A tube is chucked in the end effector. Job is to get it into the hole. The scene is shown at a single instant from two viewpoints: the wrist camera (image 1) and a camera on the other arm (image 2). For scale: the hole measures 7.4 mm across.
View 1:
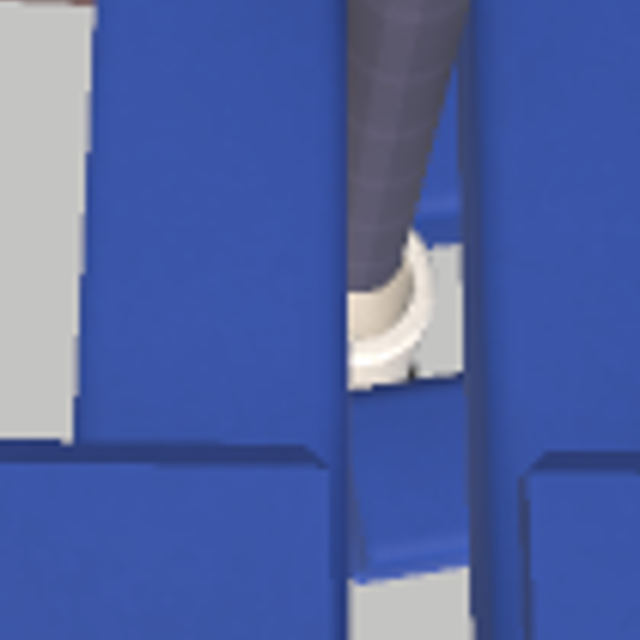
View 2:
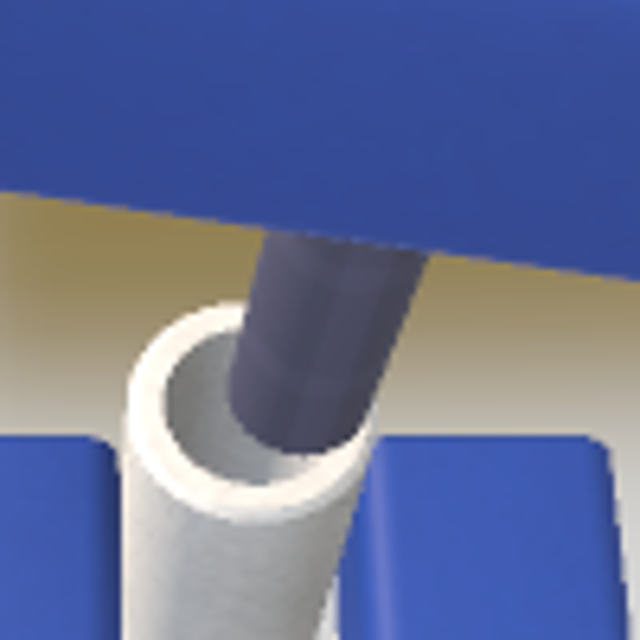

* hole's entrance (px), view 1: (356, 281)
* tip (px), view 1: (358, 248)
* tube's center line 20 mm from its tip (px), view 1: (379, 138)
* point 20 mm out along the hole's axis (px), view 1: (376, 194)
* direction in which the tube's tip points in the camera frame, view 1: [0.00, 0.47, 0.88]
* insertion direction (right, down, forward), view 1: [0.00, 0.43, 0.90]
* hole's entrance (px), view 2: (253, 405)
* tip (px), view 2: (298, 391)
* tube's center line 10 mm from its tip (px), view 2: (341, 258)
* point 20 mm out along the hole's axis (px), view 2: (308, 111)
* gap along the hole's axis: 1.8 mm
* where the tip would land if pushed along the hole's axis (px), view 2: (293, 413)
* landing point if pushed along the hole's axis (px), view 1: (357, 255)
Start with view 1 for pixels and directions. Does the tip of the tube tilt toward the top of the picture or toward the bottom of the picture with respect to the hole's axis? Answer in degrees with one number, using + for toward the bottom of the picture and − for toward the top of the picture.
3
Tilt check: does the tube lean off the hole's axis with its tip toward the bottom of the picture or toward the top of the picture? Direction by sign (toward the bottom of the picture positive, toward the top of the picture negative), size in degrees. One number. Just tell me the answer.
3
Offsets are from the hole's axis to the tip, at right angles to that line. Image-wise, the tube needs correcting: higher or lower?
Lower
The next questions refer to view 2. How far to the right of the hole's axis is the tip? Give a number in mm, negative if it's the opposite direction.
1.7
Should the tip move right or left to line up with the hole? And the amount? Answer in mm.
1.7 mm left
